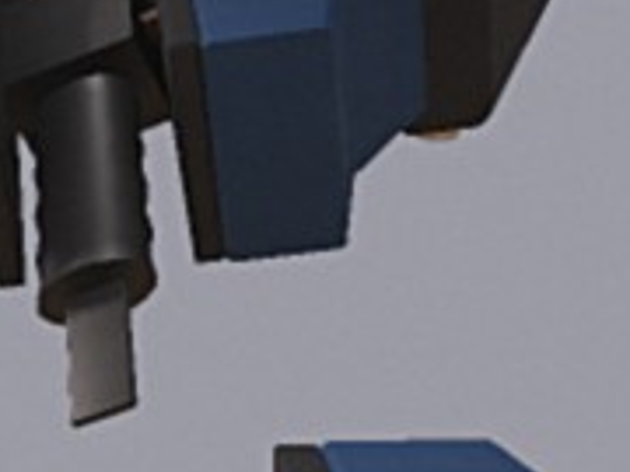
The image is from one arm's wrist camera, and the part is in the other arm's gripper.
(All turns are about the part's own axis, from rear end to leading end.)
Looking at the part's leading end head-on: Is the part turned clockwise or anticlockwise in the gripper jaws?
anticlockwise
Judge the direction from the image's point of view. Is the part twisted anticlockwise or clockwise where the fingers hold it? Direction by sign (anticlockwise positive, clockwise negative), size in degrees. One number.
17
